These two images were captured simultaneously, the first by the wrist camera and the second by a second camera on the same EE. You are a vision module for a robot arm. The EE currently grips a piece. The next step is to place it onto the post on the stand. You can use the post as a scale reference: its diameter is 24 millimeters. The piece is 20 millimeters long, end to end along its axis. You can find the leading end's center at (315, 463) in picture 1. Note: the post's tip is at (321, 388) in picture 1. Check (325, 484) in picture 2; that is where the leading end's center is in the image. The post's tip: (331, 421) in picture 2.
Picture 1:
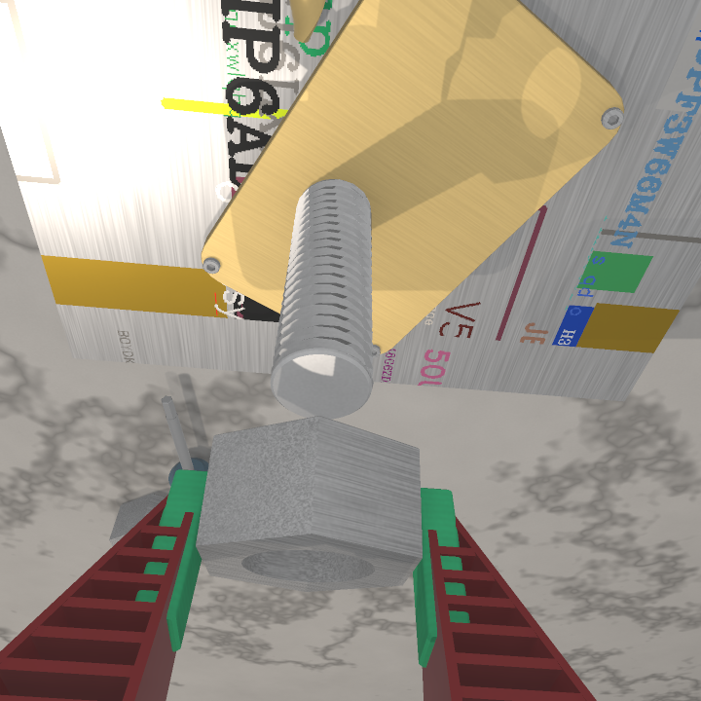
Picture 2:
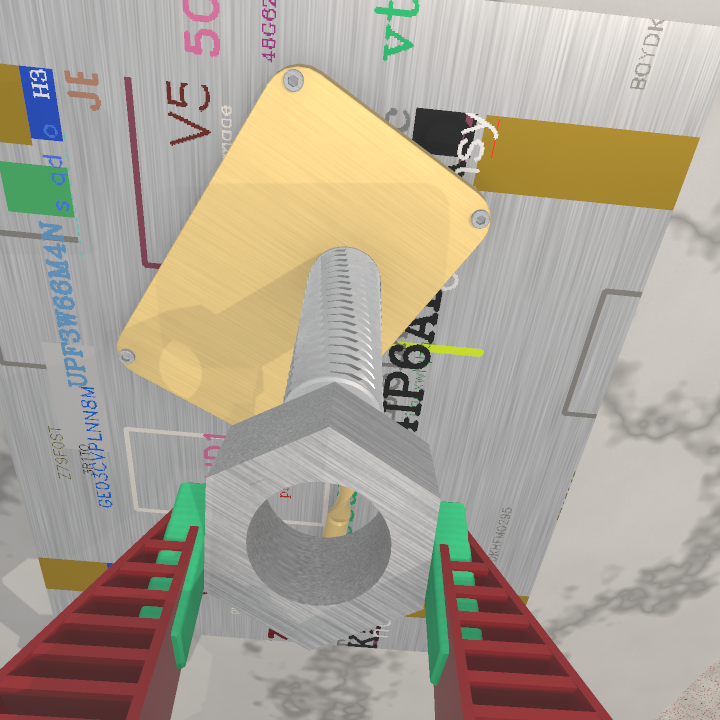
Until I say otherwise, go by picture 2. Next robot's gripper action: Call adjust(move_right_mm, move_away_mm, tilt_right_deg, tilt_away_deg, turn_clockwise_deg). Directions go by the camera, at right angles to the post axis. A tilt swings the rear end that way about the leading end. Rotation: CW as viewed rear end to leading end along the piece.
adjust(0.0, -0.1, 1, 14, 0)
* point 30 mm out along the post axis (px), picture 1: (312, 504)
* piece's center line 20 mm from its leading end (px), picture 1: (308, 565)
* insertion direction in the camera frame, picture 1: [0.02, -0.69, 0.72]
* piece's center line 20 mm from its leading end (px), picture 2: (318, 544)
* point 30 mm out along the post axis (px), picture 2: (322, 520)
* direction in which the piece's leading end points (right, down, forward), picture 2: [0.01, -0.32, 0.95]
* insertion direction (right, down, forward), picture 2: [0.02, -0.54, 0.84]
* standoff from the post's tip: 20 mm
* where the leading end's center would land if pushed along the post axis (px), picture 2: (331, 421)
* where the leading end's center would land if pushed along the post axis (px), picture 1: (321, 388)

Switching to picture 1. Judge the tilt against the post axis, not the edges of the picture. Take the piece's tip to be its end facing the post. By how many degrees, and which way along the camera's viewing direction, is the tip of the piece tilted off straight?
14° toward the camera
